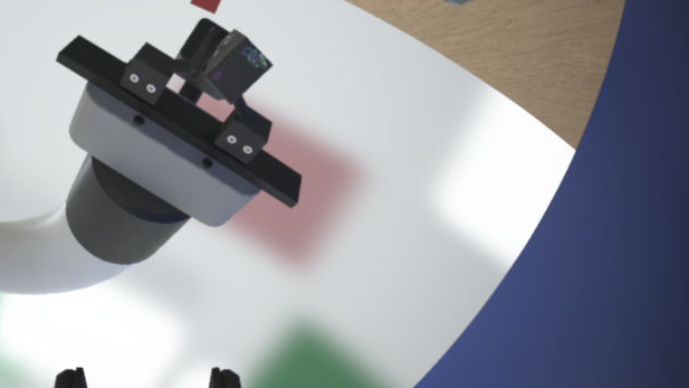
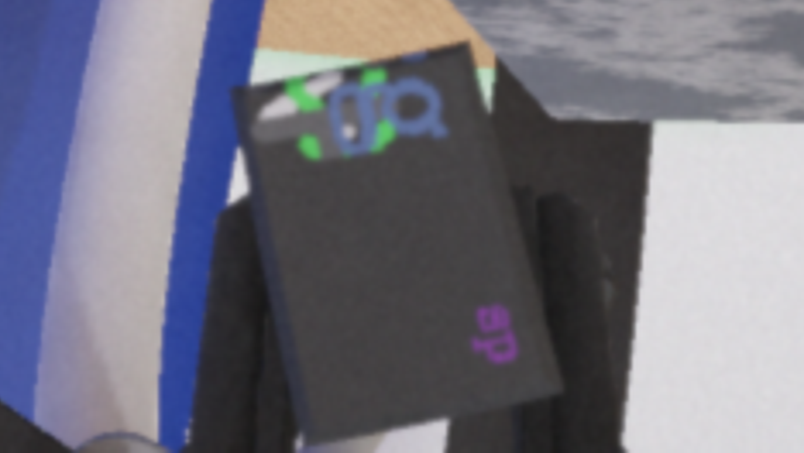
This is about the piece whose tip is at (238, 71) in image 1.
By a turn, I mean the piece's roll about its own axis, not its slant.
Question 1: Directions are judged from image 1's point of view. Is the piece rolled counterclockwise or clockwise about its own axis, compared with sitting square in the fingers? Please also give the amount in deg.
Clockwise, 13 deg
